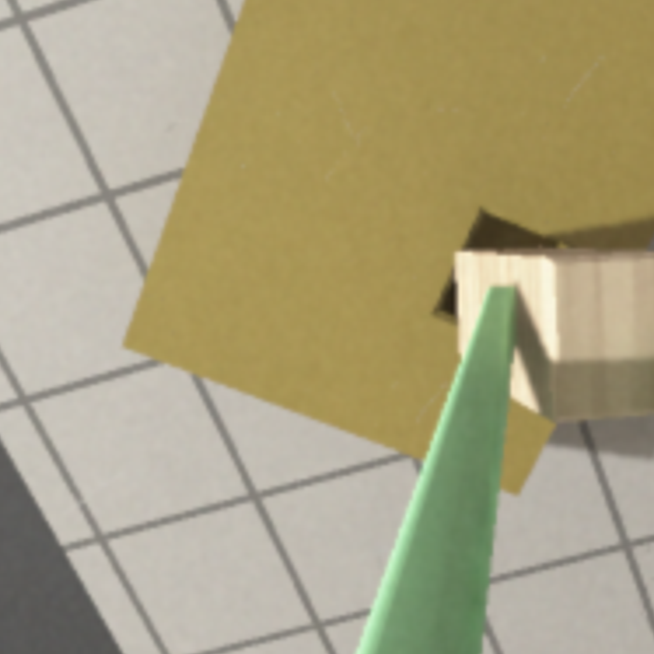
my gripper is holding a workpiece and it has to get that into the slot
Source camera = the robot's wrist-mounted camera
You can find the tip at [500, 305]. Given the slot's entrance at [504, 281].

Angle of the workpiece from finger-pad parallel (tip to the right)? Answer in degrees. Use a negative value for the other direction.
-14
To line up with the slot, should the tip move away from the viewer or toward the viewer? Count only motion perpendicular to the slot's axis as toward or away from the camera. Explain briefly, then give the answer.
Tip at [500, 305], slot at [504, 281]
Gap along the axis ≈ 6.2 mm
Pushed straight in, it lands at [502, 287]
Its miss has a component of 6.3 px away from the viewer
Scale that way ≈ 5.83 px/mm
Offset = 6.3 / 5.83 = 1.1 mm
Final answer: Toward
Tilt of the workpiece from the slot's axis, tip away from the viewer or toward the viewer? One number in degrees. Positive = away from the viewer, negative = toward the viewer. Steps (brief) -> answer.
Tip at [500, 305]
50 mm back along its center line: [577, 327]
If it were straight, that would be at [479, 492]
The difference has a component of 152.1 px toward the viewer
At about 7.53 px/mm, that's 152.1 / 7.53 = 20.2 mm
Its tail end leans asin(20.2 / 50) = 24° that way, so its tip points away from the viewer
Final answer: 24
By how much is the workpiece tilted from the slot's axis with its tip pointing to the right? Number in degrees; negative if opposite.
-10
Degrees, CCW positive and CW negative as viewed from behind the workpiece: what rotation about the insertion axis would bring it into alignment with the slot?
-24°
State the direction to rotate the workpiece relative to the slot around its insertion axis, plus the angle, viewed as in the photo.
clockwise, 24°
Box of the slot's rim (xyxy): [438, 213, 571, 346]
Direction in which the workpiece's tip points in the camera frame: [-0.23, -0.02, 0.97]
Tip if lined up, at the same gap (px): [502, 299]
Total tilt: 26 deg
